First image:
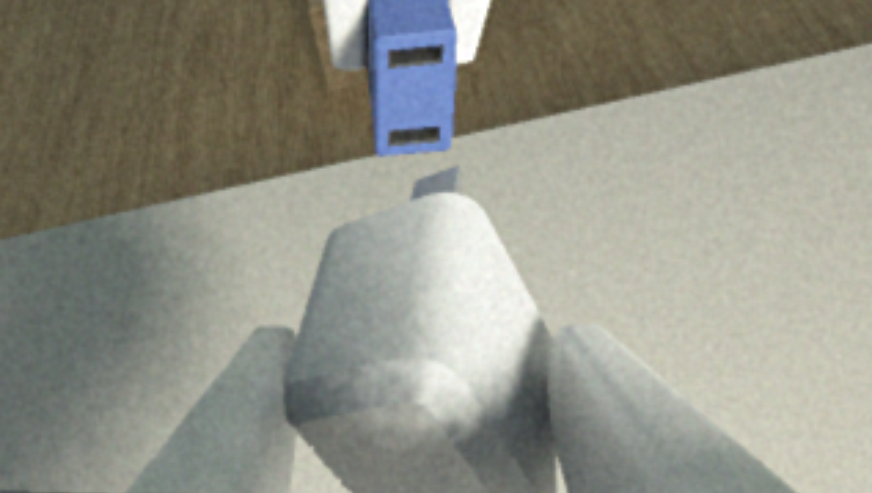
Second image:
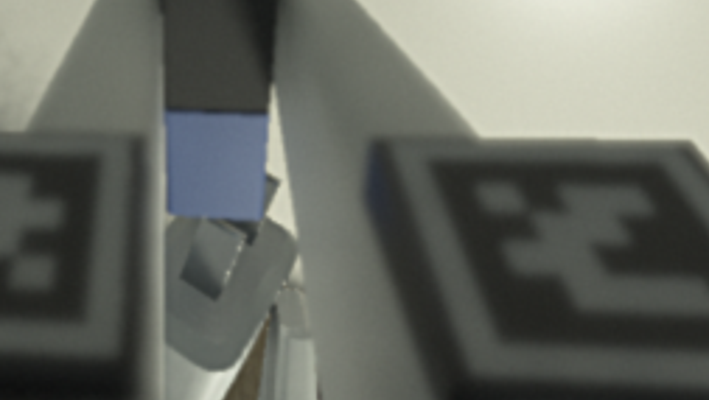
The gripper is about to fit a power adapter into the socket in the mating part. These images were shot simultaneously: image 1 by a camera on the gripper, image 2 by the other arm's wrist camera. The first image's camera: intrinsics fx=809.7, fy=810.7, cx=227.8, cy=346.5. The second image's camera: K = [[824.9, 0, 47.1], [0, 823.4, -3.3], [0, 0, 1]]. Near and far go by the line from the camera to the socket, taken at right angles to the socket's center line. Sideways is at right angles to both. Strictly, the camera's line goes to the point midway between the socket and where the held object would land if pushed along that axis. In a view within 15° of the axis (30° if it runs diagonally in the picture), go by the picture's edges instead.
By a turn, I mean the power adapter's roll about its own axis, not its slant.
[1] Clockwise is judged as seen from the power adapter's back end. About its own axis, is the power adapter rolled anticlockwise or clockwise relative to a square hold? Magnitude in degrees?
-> 28° anticlockwise
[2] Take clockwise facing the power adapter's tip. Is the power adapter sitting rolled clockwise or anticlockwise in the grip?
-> Clockwise
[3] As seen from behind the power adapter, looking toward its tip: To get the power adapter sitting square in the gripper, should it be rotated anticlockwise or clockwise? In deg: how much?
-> 28° clockwise
